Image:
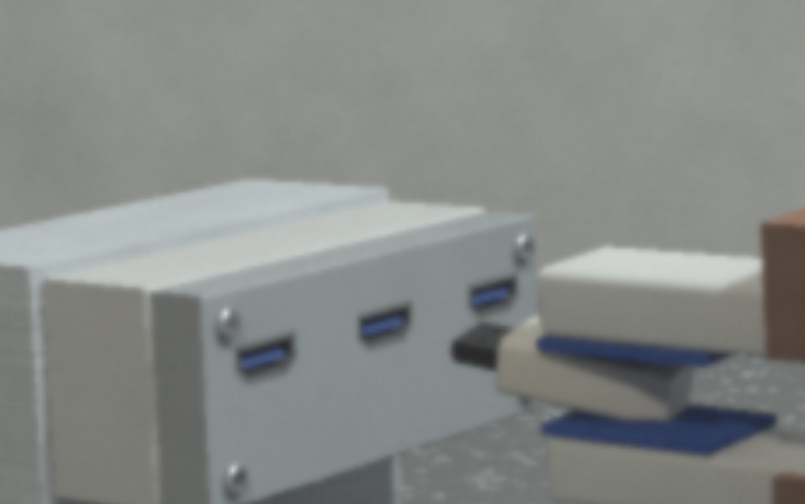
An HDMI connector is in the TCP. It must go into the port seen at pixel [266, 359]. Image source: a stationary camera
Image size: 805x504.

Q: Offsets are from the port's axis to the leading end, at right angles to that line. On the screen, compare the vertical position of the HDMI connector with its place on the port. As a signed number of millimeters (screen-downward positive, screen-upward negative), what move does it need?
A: +6 mm
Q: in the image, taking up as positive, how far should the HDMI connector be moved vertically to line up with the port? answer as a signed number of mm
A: -6 mm
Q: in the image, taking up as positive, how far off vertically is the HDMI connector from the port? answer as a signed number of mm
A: +6 mm
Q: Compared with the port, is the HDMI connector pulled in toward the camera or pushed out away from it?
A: Pushed out
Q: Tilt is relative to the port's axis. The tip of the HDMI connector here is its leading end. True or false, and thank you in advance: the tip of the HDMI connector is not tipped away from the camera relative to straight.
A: True
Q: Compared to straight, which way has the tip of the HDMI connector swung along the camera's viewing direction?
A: Toward the camera
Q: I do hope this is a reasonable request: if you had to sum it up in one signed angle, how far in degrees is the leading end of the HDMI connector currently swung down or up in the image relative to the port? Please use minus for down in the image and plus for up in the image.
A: +6°
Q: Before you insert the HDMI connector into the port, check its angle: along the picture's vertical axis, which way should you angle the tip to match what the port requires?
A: Down
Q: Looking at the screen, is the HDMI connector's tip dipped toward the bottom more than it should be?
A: No
